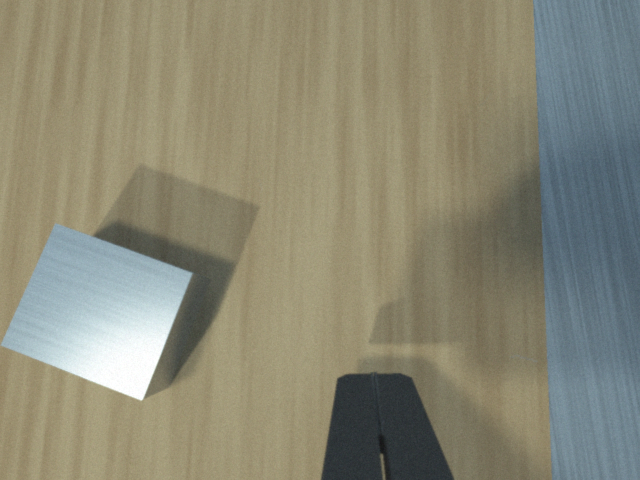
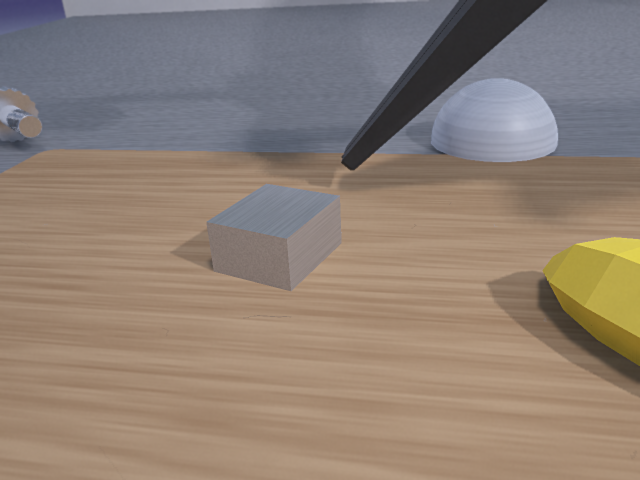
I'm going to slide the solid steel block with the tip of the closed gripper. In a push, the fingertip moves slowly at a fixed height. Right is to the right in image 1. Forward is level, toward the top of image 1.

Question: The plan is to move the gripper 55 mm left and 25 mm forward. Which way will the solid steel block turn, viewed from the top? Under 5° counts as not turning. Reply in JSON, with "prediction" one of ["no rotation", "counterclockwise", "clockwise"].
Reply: {"prediction": "counterclockwise"}

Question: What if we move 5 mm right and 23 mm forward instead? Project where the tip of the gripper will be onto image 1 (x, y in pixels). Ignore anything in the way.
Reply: (392, 276)

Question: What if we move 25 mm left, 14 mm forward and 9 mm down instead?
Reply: (266, 315)

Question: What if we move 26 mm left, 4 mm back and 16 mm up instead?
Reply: (245, 412)

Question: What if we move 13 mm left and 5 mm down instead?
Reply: (317, 378)
